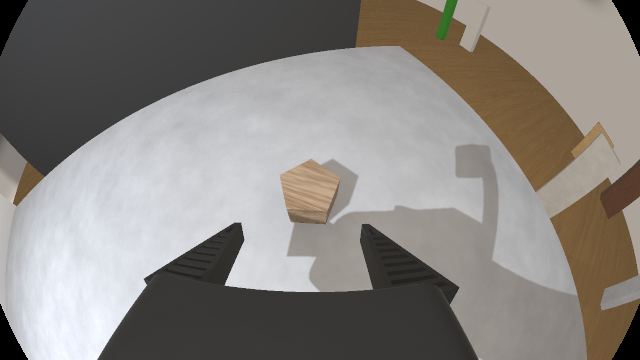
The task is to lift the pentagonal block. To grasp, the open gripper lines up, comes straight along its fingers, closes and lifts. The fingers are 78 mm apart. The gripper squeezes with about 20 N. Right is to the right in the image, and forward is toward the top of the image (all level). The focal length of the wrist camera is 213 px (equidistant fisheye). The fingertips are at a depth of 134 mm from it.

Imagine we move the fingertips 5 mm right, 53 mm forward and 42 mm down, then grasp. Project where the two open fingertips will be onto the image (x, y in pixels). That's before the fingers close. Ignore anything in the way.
(269, 190) and (352, 190)

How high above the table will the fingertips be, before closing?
17 mm

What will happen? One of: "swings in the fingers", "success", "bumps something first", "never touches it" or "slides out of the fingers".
success

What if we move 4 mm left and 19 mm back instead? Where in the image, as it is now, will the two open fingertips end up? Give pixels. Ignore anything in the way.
(234, 258) and (356, 261)

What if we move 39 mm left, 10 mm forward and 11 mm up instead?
(189, 208) and (299, 212)

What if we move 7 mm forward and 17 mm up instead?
(235, 211) and (365, 212)

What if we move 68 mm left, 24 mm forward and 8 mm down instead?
(177, 200) and (263, 203)

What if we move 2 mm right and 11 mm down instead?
(249, 236) and (359, 237)

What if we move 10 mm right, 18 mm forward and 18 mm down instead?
(265, 217) and (367, 217)
